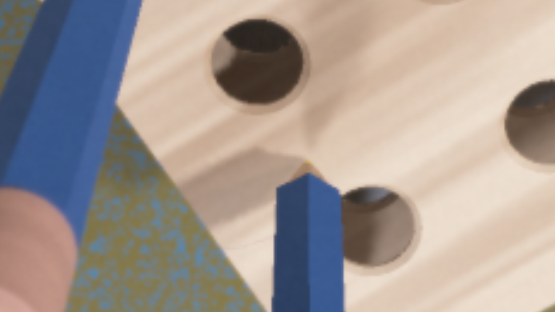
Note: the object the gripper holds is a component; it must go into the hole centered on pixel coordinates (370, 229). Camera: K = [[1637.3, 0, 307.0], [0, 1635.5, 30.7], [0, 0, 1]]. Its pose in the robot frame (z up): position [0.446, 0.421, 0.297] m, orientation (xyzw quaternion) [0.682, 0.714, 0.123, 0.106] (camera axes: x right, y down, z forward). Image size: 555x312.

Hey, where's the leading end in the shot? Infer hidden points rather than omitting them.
(307, 162)
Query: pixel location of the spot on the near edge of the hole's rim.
(367, 188)
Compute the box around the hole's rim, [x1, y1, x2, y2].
[325, 188, 415, 269]
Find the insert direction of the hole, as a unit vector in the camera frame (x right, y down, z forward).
[-0.02, -0.32, 0.95]
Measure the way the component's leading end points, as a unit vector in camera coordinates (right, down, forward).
[0.00, -0.37, 0.93]
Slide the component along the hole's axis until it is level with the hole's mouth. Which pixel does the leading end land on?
(307, 158)
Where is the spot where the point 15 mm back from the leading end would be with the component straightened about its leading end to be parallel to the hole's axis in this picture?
(309, 215)
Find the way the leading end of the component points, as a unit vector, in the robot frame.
[-0.05, 0.01, -1.00]
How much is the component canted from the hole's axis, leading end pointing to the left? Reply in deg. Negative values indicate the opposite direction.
-1.2
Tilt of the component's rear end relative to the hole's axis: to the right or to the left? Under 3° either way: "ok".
ok
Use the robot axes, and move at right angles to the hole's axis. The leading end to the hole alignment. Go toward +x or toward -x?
+x
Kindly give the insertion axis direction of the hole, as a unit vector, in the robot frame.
[0.00, 0.00, -1.00]
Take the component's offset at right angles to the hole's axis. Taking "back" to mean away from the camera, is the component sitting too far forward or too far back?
too far forward
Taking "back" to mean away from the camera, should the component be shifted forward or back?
back
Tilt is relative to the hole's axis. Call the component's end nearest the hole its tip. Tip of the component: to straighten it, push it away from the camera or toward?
Away
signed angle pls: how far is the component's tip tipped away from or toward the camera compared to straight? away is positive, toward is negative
-2.8°
